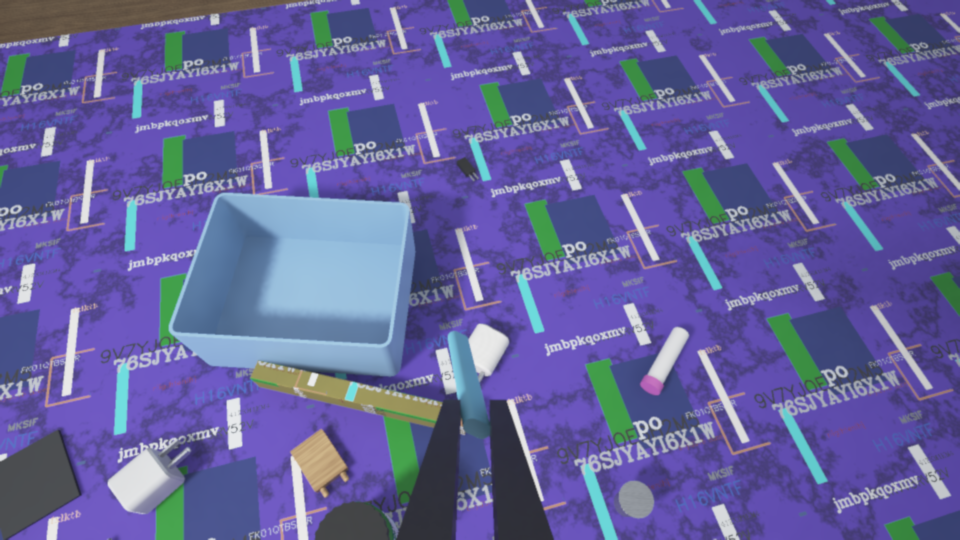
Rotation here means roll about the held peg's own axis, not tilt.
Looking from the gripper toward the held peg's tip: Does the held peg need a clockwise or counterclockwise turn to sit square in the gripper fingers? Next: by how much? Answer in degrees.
Counterclockwise, 31°
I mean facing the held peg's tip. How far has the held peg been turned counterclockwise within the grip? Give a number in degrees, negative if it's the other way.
+31
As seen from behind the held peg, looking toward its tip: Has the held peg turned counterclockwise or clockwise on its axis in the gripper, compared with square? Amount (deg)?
Clockwise, 31°
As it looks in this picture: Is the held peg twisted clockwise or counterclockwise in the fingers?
Clockwise
